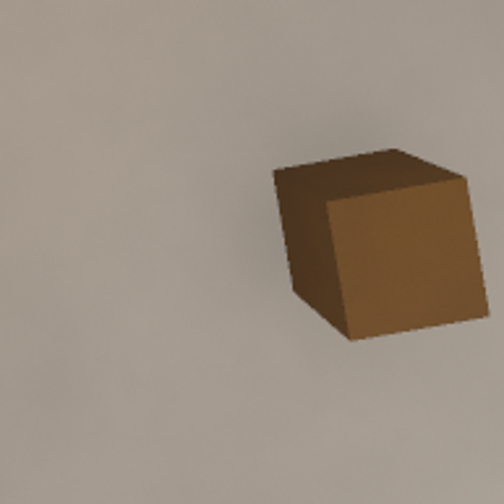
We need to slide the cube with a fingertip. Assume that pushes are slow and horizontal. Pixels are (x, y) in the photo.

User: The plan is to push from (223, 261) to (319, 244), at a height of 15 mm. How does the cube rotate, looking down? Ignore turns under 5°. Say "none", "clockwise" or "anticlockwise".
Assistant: none
